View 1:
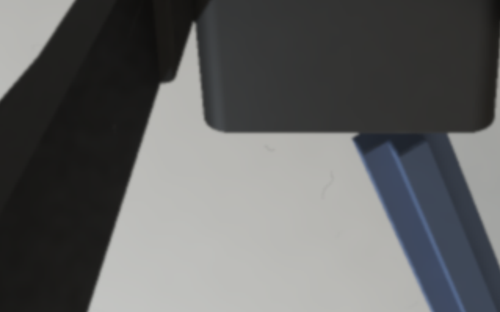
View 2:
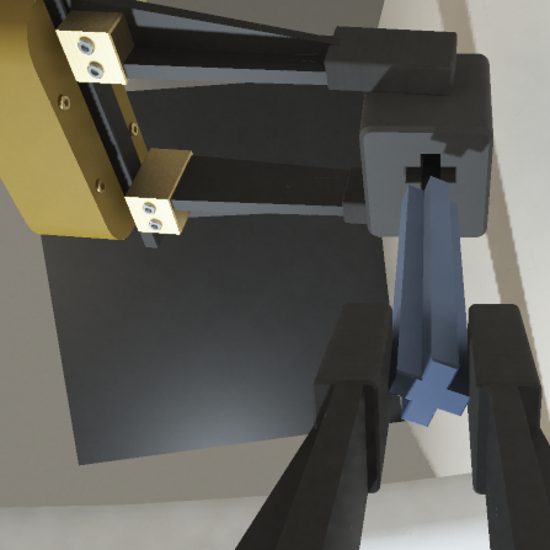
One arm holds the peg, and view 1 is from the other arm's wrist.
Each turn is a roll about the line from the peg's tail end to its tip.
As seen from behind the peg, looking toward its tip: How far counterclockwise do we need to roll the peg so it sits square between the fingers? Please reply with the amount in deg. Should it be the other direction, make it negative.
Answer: +22

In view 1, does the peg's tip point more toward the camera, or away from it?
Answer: toward

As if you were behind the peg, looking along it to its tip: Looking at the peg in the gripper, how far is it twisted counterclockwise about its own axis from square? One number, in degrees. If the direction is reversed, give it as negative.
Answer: -22
